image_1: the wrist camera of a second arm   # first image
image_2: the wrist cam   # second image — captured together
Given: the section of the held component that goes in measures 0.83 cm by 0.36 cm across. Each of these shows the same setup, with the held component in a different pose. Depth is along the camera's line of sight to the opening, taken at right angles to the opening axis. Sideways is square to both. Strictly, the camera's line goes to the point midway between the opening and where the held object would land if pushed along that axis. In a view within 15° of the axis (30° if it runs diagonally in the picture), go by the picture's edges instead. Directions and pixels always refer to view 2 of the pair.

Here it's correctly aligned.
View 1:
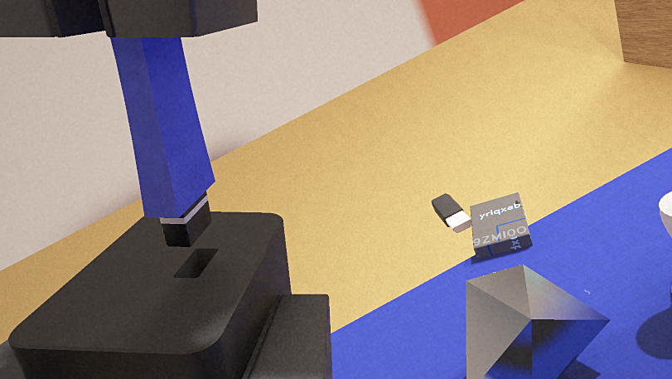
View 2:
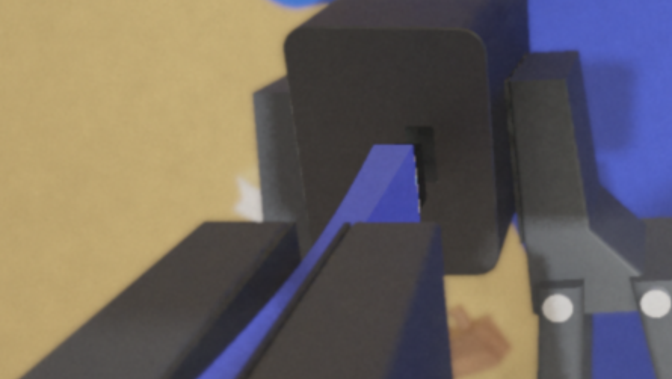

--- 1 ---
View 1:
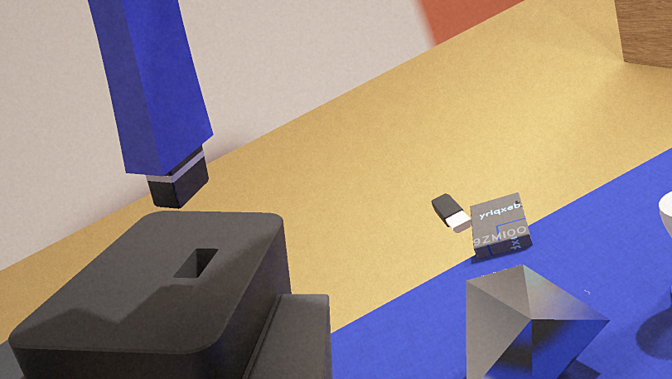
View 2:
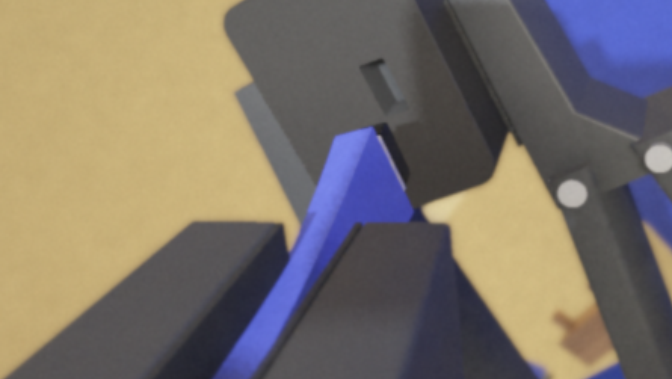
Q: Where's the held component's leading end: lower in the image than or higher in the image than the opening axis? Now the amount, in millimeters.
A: 3.1 mm lower

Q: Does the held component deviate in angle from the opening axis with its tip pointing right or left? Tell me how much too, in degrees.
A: 3 degrees left

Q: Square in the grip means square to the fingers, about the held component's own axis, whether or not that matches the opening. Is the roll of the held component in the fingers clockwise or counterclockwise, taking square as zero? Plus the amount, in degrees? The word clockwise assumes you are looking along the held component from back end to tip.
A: 15 degrees counterclockwise

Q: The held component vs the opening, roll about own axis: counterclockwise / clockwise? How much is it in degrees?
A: 5 degrees clockwise

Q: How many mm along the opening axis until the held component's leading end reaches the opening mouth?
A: 13.7 mm

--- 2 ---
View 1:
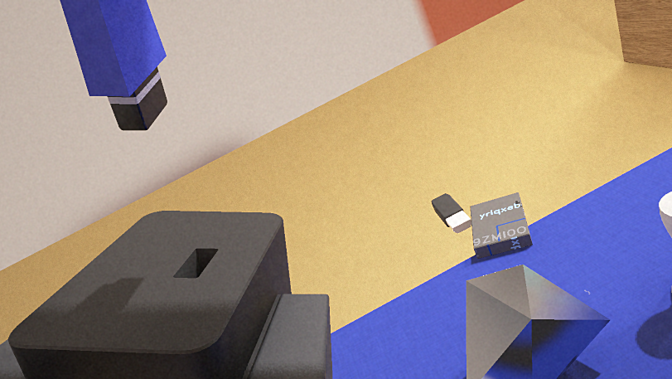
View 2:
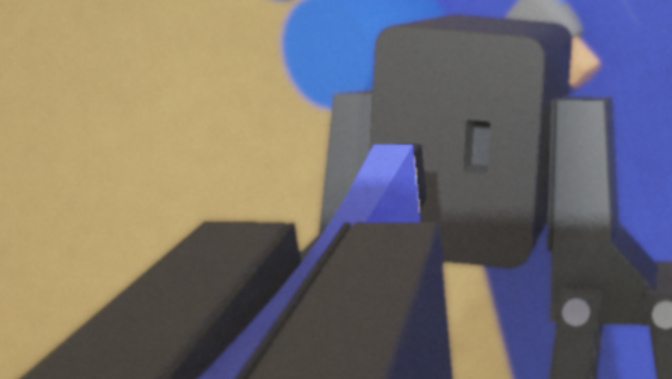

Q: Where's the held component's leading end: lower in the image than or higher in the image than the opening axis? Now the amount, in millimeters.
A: 1.5 mm higher

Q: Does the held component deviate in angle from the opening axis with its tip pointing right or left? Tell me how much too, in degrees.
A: 1 degree left

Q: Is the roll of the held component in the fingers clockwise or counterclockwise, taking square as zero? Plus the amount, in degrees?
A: 0 degrees

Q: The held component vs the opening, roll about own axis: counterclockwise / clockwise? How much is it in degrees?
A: 4 degrees counterclockwise

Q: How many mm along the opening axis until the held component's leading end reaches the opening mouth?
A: 22.7 mm

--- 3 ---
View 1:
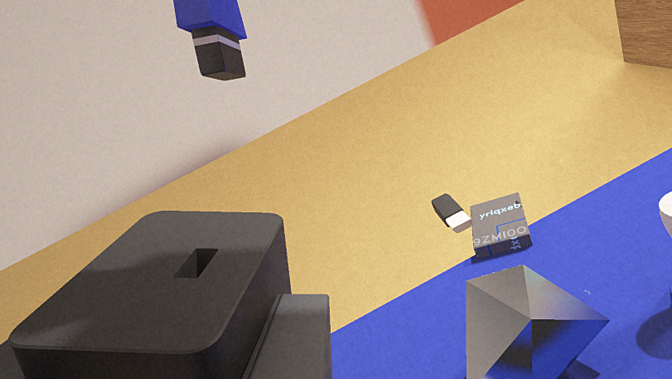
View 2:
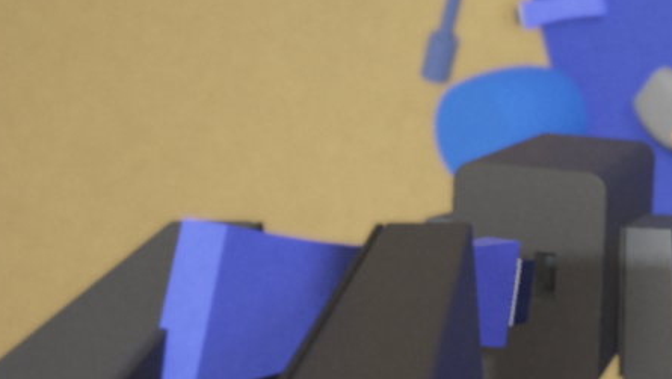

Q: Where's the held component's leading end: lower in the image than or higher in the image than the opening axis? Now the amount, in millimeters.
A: 7.0 mm higher

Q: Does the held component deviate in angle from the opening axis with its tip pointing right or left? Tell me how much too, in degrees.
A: 9 degrees right

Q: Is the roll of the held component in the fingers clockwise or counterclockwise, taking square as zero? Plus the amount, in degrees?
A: 7 degrees clockwise

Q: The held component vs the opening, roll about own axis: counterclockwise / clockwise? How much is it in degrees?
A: 1 degree counterclockwise

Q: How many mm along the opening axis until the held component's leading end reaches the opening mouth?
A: 26.9 mm

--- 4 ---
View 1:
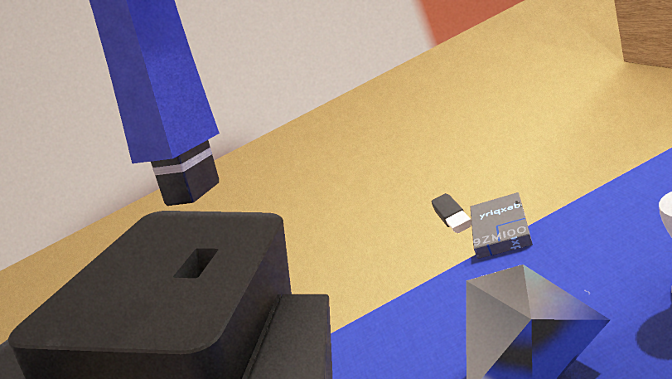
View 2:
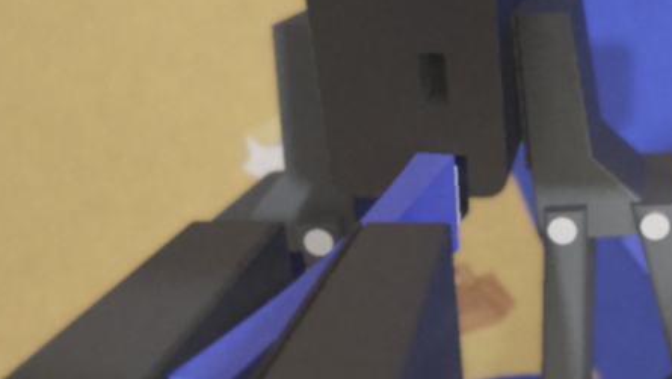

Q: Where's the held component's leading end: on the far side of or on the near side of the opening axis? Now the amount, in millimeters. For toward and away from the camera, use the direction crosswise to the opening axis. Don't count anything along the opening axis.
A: 4.1 mm to the far side

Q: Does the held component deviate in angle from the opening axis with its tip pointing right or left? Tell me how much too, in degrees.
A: 9 degrees right

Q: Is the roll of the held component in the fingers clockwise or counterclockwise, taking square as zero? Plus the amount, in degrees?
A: 0 degrees

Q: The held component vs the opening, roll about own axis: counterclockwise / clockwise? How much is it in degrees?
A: 0 degrees

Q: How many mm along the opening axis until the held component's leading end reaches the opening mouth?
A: 15.4 mm
